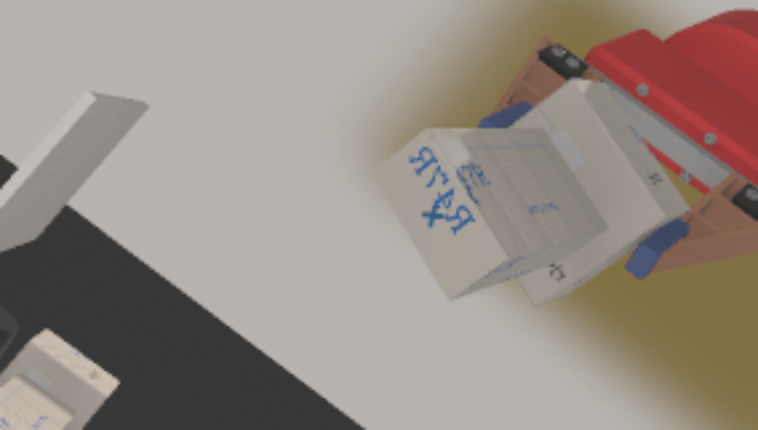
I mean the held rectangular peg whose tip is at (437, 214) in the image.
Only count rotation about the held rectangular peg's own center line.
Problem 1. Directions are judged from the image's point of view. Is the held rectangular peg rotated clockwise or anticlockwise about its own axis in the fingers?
Clockwise

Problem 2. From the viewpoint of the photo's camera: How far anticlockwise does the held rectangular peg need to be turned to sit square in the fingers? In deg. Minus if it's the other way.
19
